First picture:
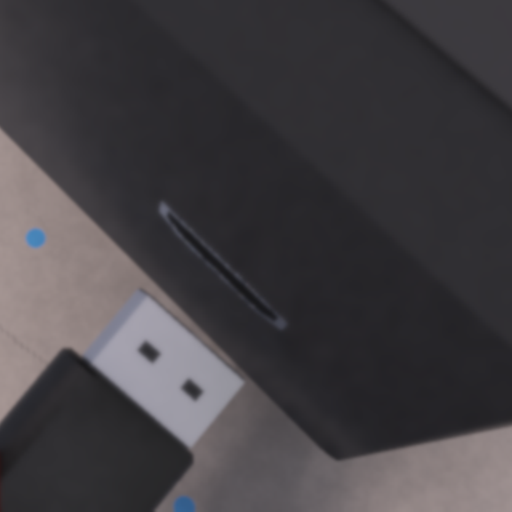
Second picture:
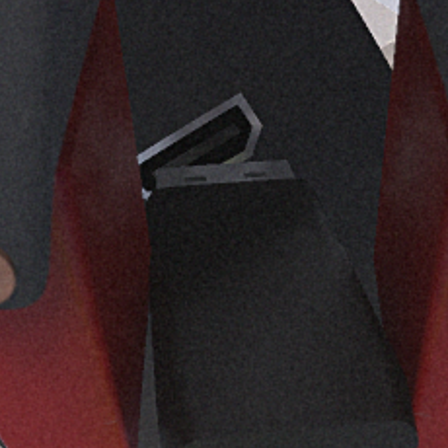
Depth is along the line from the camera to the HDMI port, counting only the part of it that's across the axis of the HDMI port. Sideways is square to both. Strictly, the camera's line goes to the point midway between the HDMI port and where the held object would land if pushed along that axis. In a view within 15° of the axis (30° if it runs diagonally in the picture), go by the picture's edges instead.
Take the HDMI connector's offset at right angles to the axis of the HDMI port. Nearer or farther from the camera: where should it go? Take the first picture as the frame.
nearer
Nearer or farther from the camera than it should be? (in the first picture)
farther
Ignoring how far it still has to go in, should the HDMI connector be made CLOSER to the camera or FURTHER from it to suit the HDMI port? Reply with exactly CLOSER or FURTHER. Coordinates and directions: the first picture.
CLOSER
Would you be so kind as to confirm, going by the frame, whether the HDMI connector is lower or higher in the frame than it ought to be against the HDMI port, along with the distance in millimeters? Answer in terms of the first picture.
Lower, 2.3 mm
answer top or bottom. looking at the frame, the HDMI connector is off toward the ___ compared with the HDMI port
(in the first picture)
bottom
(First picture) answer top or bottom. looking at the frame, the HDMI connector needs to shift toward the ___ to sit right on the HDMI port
top
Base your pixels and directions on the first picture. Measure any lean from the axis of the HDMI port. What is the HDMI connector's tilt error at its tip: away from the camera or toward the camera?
The tip is off by 4.8° toward the camera.
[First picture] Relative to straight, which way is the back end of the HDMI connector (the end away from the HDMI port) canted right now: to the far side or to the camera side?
Far side
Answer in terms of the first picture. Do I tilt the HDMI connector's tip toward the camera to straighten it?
No.
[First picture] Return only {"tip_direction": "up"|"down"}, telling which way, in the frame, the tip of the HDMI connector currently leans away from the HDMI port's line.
{"tip_direction": "up"}
